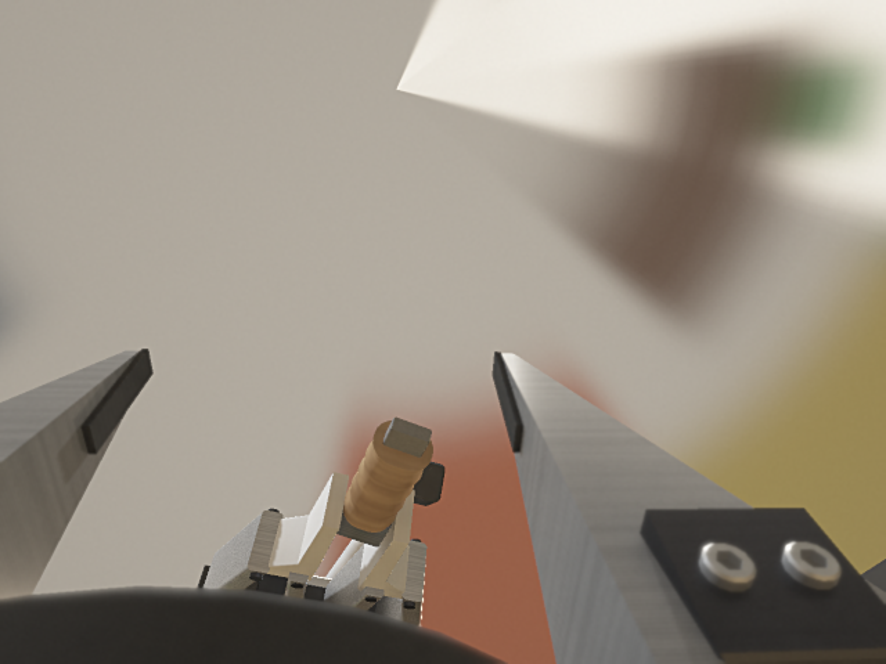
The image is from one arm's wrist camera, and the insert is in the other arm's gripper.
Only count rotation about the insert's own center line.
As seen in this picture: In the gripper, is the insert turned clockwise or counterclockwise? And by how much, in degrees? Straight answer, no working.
Clockwise, 7°
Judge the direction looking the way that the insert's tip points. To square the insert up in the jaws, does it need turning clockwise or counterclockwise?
Clockwise
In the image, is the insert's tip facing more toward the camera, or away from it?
Toward
